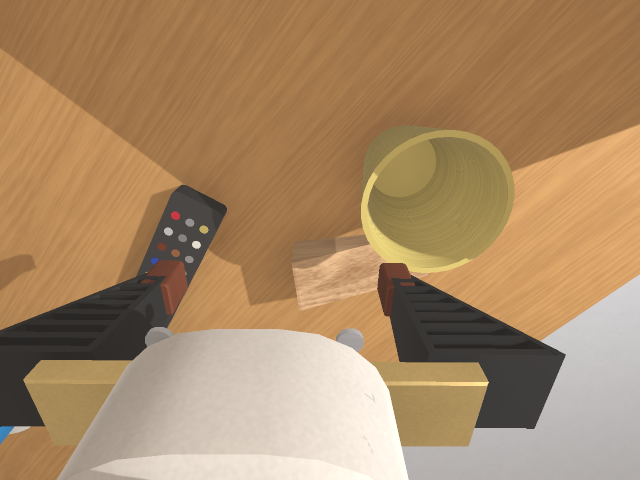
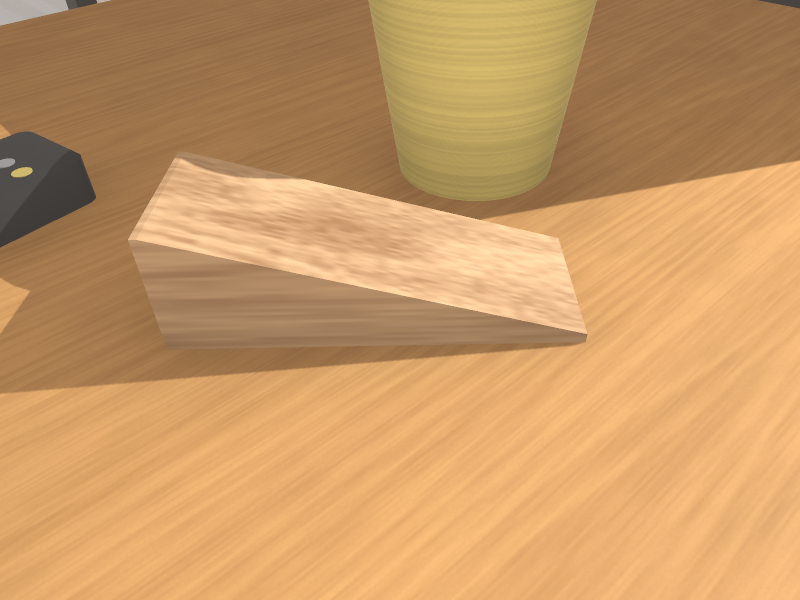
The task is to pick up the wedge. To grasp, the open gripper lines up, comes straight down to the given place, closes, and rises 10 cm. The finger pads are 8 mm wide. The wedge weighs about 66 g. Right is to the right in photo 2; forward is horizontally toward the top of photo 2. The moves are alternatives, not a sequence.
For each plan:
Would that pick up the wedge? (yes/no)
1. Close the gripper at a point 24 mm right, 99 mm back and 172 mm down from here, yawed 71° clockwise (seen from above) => yes
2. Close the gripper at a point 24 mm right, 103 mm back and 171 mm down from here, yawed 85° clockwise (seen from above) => yes
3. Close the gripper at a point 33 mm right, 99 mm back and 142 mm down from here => no
